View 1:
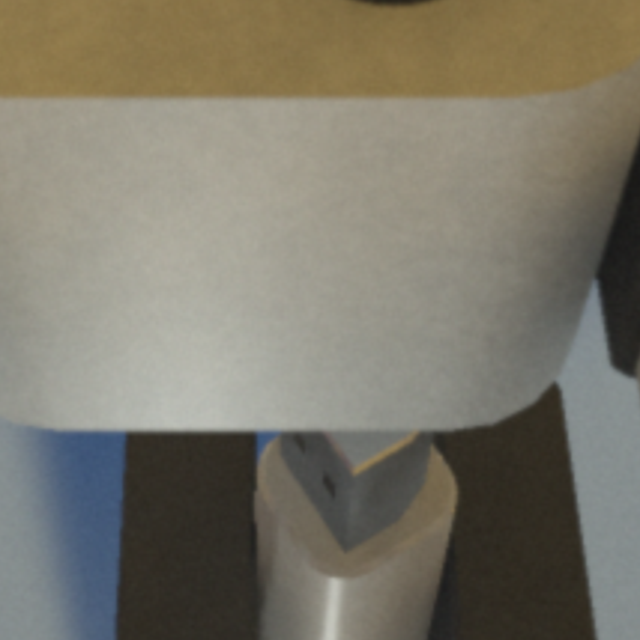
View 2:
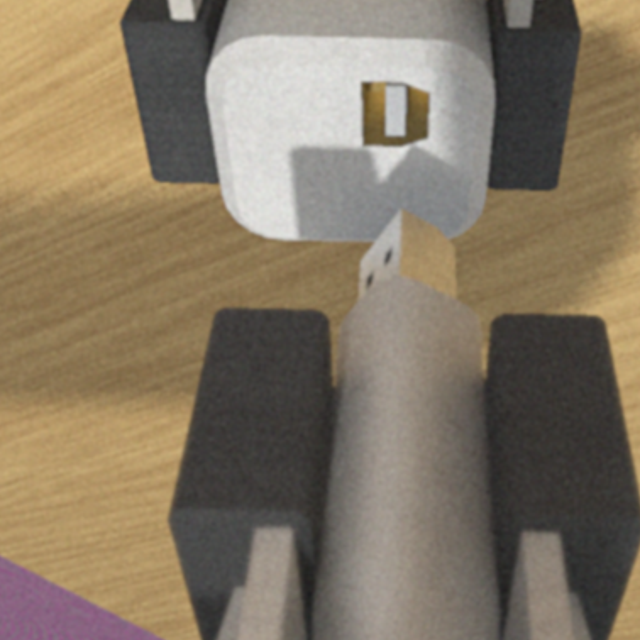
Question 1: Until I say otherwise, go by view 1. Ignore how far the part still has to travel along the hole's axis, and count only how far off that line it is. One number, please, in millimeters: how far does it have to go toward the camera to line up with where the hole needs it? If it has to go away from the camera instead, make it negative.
+4.0 mm
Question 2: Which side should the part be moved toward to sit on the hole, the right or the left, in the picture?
left
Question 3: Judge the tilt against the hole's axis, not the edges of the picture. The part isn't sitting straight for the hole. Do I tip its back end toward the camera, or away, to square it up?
Away
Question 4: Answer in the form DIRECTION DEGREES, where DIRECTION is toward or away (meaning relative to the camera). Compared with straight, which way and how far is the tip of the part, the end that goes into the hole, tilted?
away 2
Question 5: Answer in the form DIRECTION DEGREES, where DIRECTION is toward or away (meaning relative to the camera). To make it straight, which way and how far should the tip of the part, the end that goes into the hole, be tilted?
toward 2
